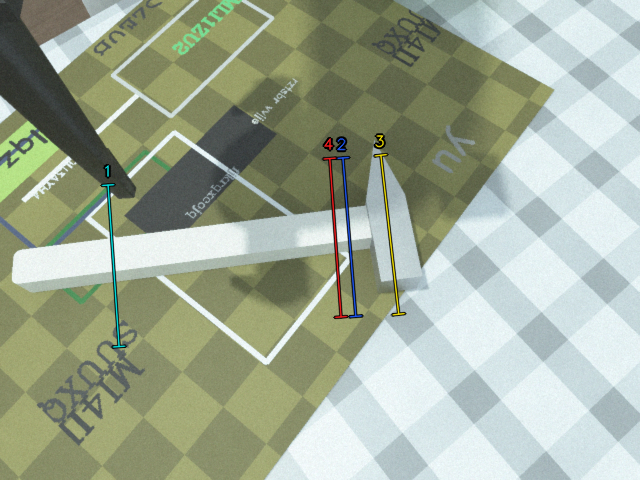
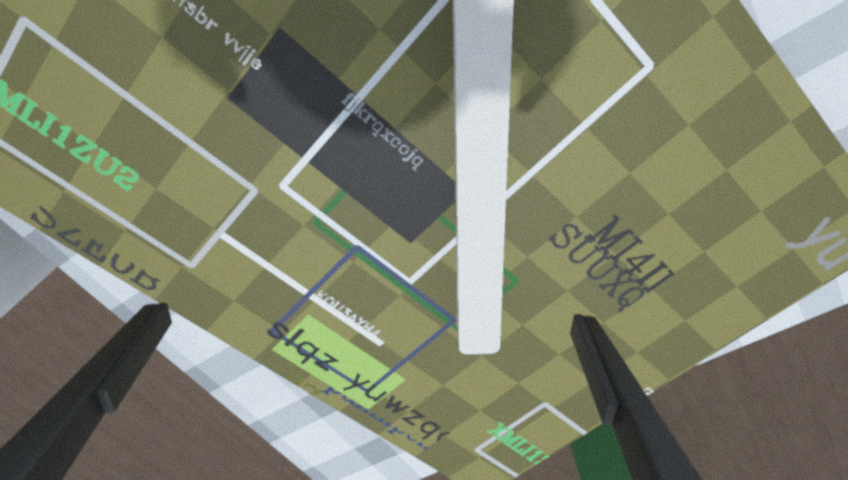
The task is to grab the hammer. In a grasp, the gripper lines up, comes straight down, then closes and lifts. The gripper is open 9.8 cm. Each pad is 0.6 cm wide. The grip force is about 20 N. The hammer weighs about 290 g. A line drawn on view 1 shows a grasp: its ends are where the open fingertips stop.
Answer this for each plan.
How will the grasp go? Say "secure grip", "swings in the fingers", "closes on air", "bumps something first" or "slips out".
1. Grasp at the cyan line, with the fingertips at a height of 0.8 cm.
swings in the fingers
